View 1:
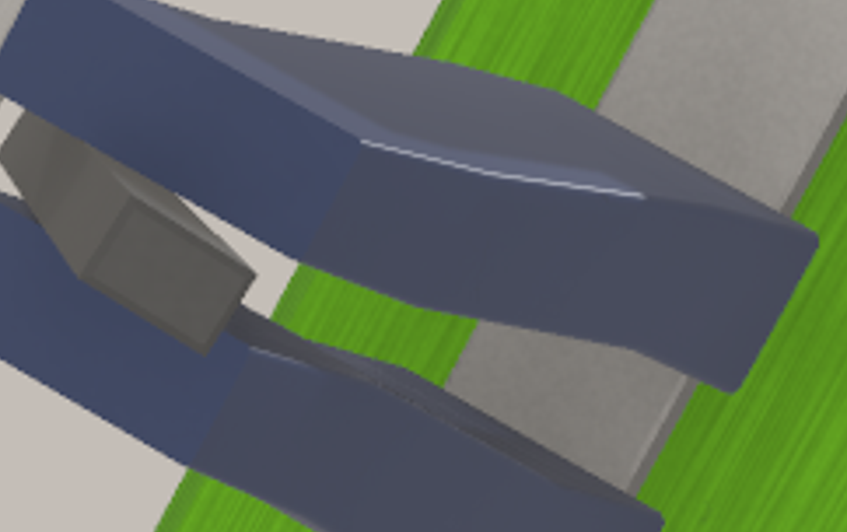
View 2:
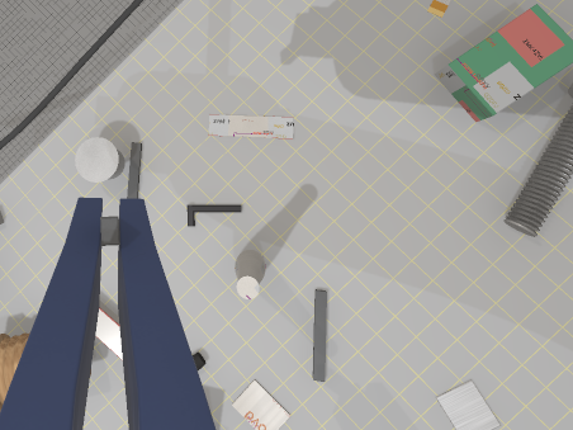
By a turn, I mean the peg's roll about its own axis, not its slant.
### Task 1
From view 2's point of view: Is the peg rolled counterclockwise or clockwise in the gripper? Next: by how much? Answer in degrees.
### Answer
4.2° counterclockwise
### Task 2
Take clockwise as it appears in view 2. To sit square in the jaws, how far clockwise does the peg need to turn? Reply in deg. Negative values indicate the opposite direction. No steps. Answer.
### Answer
+4.2
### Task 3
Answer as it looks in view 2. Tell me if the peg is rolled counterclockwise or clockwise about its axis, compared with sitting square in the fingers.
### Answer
counterclockwise
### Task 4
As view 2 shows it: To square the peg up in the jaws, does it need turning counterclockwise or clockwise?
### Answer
clockwise
